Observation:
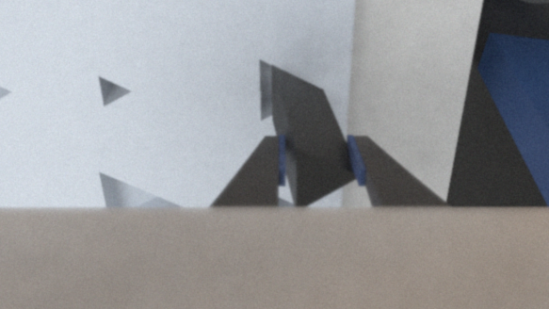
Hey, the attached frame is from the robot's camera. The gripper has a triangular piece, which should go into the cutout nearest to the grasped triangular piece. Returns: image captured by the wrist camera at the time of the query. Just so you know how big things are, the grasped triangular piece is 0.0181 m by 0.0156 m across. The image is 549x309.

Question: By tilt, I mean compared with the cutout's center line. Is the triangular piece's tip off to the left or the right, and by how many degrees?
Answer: The left, 7°

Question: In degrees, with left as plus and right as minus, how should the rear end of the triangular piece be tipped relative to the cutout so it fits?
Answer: +7°

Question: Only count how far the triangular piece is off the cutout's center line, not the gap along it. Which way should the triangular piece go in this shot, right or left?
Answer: It should go left.

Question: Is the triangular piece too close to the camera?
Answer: Yes.

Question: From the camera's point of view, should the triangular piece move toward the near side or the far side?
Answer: Toward the far side.

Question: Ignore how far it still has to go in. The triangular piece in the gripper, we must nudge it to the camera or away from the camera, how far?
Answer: Away from the camera, 4 mm.

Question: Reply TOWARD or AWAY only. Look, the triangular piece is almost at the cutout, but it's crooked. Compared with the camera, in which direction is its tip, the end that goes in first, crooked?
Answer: AWAY

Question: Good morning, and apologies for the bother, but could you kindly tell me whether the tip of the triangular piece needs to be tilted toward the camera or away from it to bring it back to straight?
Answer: Toward

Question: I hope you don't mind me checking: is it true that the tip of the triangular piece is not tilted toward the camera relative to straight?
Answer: Yes
